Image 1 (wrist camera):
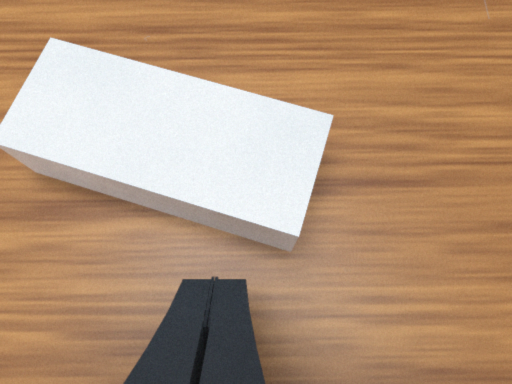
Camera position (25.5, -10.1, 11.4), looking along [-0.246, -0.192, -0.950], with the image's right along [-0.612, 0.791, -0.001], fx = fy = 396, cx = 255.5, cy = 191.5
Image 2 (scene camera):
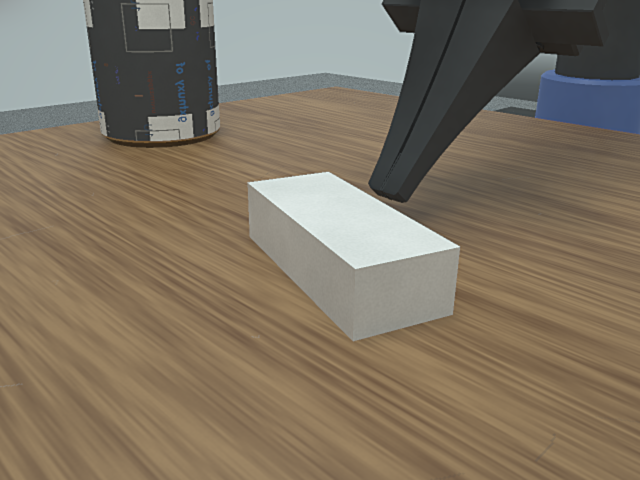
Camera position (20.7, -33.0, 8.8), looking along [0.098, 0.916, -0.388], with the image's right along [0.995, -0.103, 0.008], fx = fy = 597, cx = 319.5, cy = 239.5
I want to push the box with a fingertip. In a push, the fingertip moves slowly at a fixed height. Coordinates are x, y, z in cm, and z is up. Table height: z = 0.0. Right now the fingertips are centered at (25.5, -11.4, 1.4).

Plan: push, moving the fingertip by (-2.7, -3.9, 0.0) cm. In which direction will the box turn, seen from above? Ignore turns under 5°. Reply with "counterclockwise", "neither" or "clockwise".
counterclockwise
